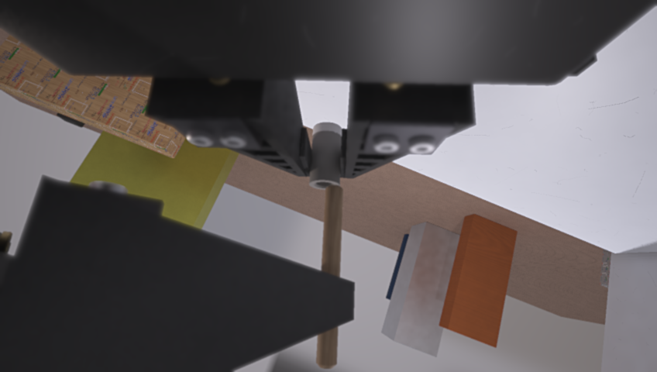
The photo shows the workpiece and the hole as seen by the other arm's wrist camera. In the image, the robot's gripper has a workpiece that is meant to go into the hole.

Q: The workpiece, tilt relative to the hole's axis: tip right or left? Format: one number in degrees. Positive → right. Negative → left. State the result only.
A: 0.0
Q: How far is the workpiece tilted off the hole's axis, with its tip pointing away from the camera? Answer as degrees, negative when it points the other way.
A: 0.0
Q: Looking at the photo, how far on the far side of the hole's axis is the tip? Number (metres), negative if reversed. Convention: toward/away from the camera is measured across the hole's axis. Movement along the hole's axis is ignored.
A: -0.0159
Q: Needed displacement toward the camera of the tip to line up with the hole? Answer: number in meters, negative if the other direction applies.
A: -0.0159
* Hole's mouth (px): x=324, y=185
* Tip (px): x=334, y=186
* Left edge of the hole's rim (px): x=315, y=184
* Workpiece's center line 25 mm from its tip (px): x=331, y=247
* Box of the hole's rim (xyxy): [315, 182, 333, 187]
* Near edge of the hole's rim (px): x=324, y=182
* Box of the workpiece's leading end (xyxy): [328, 184, 340, 188]
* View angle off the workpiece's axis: 72.5 deg
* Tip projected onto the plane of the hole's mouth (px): x=335, y=174
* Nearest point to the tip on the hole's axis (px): x=323, y=196
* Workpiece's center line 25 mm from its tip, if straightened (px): x=331, y=247
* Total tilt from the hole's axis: 0.0 deg
